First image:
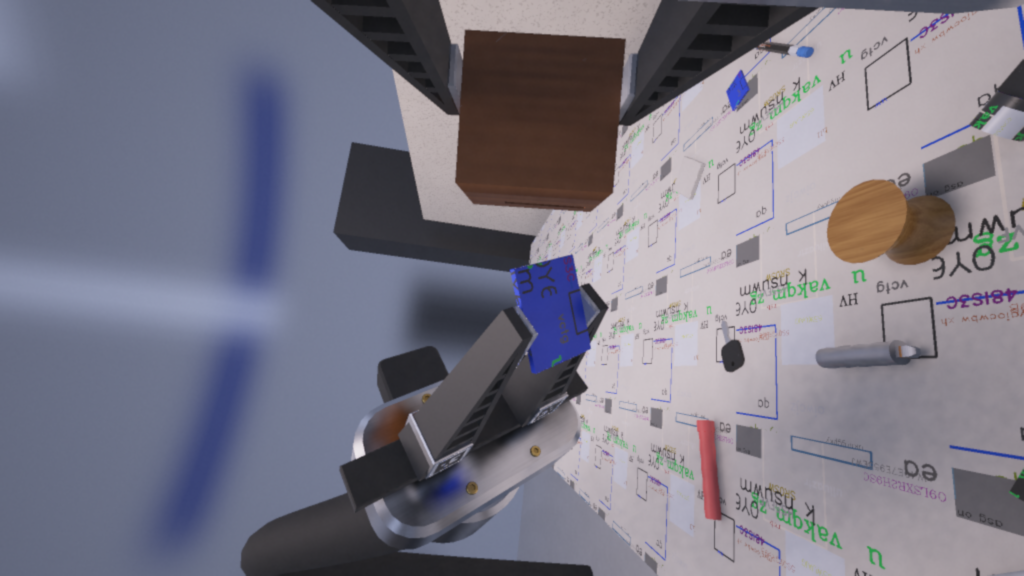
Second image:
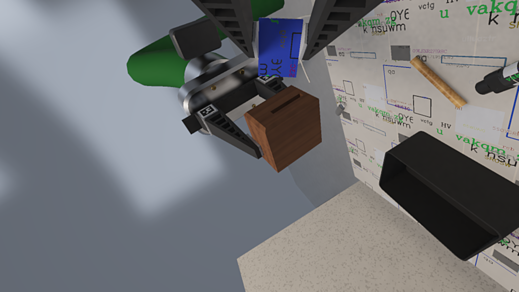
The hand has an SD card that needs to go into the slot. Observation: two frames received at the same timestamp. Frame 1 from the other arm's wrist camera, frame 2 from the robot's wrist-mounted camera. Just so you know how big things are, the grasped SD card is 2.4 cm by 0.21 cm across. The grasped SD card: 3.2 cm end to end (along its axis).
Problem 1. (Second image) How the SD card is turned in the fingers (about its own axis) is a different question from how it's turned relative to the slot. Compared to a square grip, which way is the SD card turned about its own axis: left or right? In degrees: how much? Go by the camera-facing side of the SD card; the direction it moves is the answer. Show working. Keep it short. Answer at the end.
Across its leading end, its midline runs from [258, 75] to [296, 77]
Square in the fingers, that would run from [258, 75] to [296, 77]
So it's rolled about 0°
Answer: 0°
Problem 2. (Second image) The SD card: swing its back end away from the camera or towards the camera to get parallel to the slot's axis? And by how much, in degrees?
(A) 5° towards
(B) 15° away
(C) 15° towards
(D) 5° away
A
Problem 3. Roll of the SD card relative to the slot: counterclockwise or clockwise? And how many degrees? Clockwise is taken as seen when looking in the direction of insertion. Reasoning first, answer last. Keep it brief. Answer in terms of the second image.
Across its leading end, its midline runs from [258, 75] to [296, 77]
Matched to the slot, that would run from [261, 80] to [291, 72]
So it's rolled about 37° clockwise
Answer: 37° clockwise
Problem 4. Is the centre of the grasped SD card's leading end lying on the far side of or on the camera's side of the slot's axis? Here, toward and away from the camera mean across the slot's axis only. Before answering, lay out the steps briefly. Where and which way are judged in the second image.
The second image: leading end at [277, 76], slot at [286, 103]
The first image: leading end at [542, 261], slot at [544, 205]
Let g be the gap along the axis, d the offset away from the second image's camera, and s the offset to the right in the second image
s ≈ -2.7 mm
In the second image it looks 18.0 mm out along the axis: 0.82 g + 0.58 d + 0.01 s = 18.0
In the first image it looks 17.1 mm out along the axis: 0.99 g - 0.12 d + 0.08 s = 17.1
Solving: g = 18.1 mm, d = 5.4 mm
Answer: Far side
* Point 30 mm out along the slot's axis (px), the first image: [537, 298]
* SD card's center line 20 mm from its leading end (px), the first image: [555, 324]
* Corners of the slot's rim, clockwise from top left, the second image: [270, 111], [299, 93], [303, 95], [273, 113]
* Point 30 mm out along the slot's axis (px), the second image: [278, 61]
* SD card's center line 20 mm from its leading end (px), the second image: [279, 42]
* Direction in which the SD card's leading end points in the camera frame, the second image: [-0.01, 0.76, 0.65]
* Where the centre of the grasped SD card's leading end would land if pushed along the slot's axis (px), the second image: [282, 99]
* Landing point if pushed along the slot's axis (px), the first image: [547, 202]
